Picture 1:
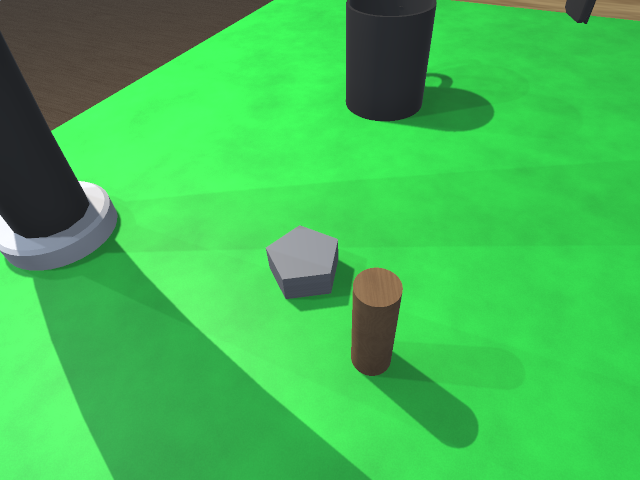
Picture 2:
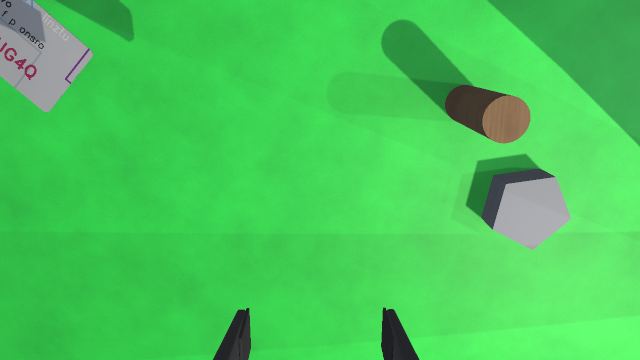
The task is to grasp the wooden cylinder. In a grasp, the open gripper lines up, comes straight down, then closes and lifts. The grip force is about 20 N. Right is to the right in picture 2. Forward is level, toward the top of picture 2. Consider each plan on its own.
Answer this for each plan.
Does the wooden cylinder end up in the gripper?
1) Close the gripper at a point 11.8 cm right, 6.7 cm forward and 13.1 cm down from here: No
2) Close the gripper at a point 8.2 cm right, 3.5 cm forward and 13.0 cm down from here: No
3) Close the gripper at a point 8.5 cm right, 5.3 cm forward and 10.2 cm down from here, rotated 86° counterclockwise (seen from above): No
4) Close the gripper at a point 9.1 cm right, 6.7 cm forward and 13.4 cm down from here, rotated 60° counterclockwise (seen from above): No
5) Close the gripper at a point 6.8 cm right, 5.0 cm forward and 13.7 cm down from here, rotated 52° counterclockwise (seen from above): No
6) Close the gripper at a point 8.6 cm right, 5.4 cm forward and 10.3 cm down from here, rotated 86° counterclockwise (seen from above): No
